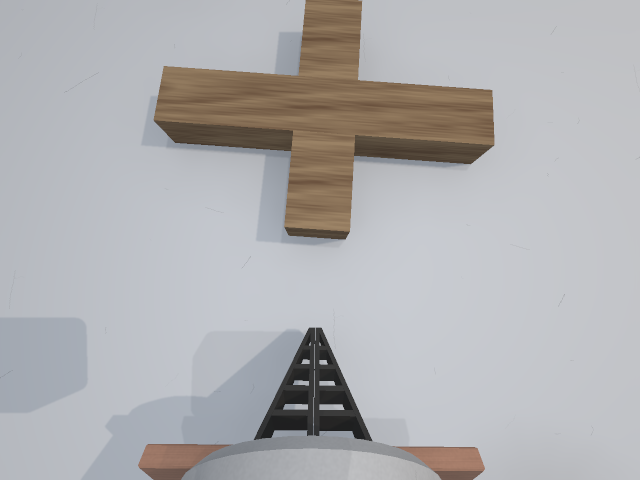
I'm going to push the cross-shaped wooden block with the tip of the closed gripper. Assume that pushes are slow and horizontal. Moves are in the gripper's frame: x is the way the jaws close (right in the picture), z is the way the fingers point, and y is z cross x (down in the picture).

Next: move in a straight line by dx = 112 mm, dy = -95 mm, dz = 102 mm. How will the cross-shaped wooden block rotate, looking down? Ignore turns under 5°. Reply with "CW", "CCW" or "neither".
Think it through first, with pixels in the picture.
The push goes from (315, 331) to (524, 68).
In the picture, it goes mostly up.
The center of mass is at (325, 117).
The push's line passes right of the center of mass.
Pushing up, right of the center of mass, turns it counterclockwise.
Answer: CCW

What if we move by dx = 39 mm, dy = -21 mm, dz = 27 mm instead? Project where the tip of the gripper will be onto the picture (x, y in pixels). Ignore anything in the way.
(395, 258)

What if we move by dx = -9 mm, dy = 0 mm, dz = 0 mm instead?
(294, 331)

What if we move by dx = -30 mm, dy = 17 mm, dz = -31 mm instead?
(240, 421)

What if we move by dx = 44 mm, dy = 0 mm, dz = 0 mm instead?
(411, 332)

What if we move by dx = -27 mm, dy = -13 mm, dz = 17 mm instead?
(259, 283)
